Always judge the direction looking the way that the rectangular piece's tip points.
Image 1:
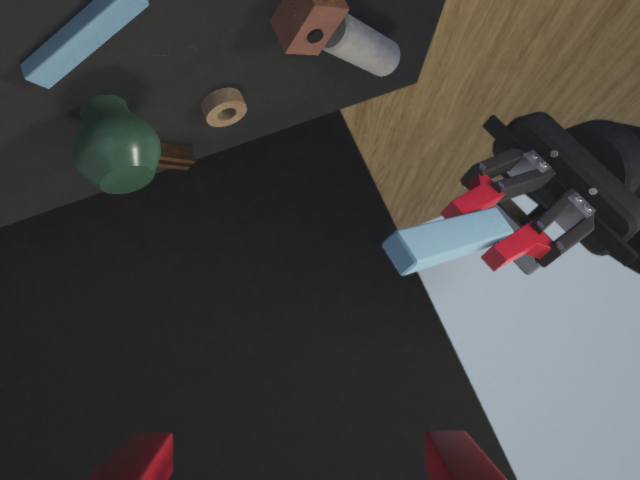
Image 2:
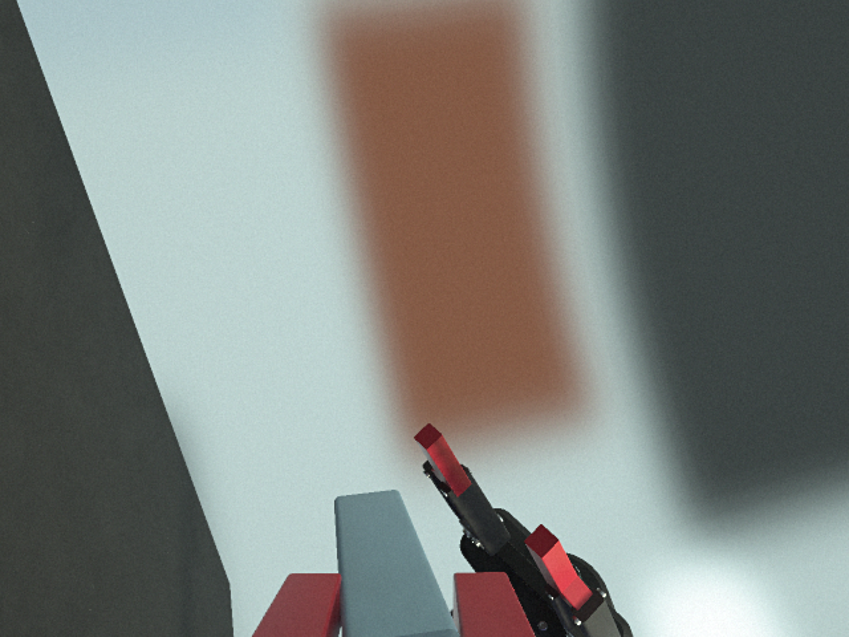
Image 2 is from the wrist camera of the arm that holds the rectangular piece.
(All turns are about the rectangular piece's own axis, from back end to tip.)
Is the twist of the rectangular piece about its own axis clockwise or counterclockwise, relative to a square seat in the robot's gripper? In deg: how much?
Counterclockwise, 5 deg
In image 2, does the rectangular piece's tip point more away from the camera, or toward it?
Away
